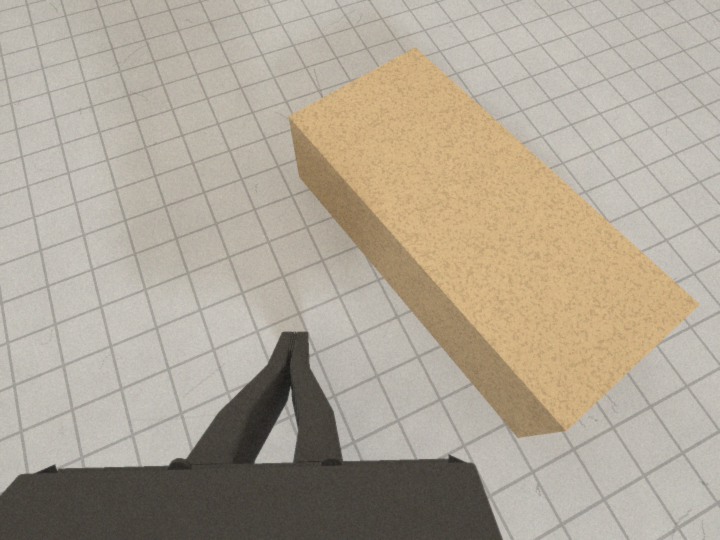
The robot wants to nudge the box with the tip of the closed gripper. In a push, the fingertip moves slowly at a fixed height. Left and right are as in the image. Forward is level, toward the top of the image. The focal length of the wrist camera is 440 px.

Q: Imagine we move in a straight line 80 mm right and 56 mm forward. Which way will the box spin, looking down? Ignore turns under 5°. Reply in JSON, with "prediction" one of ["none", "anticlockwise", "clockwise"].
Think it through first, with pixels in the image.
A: The push goes from (295, 349) to (478, 228).
In the image, it goes mostly right.
The center of mass is at (462, 228). Projected to the push's height, it's at (456, 241).
The push's line passes through the center of mass.
Pushing right, through the center of mass, slides it with almost no turn.
Answer: {"prediction": "none"}

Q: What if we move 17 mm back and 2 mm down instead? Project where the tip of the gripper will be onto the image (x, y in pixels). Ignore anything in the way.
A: (293, 393)

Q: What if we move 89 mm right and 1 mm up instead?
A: (516, 349)

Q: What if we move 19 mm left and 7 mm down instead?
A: (251, 353)
